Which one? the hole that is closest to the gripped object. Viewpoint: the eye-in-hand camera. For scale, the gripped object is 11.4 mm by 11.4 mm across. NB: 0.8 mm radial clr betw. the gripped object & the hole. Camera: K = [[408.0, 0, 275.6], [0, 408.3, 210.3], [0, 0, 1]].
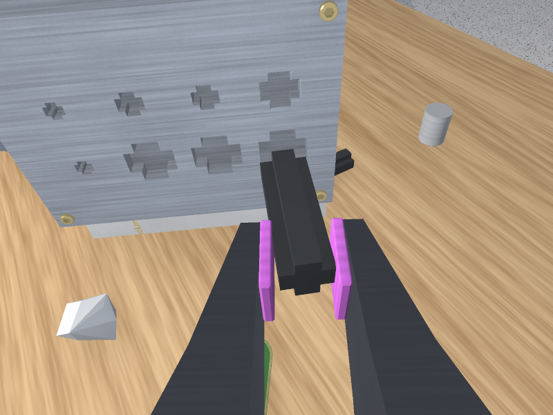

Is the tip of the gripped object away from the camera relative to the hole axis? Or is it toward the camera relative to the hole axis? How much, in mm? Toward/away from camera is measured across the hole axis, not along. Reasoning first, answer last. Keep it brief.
Tip at (283, 167), hole at (280, 91)
Gap along the axis ≈ 44.6 mm
Pushed straight in, it lands at (270, 75)
Its miss has a component of 17.0 px toward the camera
Scale that way ≈ 2.73 px/mm
Offset = 17.0 / 2.73 = 6.2 mm
So: 6.2 mm toward
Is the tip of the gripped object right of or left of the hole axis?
Left
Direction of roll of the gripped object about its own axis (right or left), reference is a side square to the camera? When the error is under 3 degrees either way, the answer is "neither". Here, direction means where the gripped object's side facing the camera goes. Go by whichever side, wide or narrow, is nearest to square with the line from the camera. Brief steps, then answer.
Across its tip, its midline runs from (260, 170) to (305, 164)
Square to the camera, that would run from (260, 172) to (305, 162)
So it's rolled about 8° right
So: Right
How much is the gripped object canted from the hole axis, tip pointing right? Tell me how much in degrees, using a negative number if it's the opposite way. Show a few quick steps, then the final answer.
Tip at (283, 167)
30 mm back along its center line: (305, 268)
If it were straight, that would be at (296, 266)
The difference has a component of 8.6 px right
At about 4.95 px/mm, that's 8.6 / 4.95 = 1.7 mm
Its back end leans asin(1.7 / 30) = 3° that way, so its tip points left
So: -3
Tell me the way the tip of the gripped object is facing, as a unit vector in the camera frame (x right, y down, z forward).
[-0.14, -0.75, 0.65]
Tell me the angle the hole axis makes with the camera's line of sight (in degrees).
32
